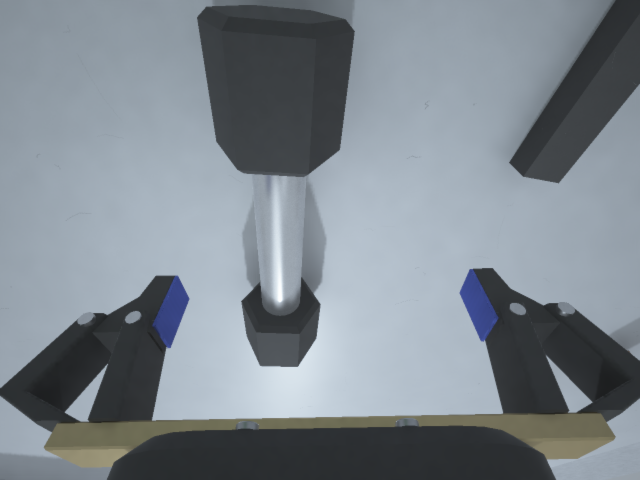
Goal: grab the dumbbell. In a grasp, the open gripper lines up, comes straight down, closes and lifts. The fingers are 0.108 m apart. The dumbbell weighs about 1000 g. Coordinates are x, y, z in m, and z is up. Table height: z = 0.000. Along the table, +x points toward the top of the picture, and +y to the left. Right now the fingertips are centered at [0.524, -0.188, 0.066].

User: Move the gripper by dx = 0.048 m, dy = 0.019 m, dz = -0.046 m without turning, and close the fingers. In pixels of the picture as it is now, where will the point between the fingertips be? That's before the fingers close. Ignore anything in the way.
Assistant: [275, 114]

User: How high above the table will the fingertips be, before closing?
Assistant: 0.019 m

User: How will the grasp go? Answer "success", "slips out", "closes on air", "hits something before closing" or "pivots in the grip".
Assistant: pivots in the grip

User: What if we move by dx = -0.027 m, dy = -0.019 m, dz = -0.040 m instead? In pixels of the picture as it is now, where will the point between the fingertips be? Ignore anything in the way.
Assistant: [356, 259]
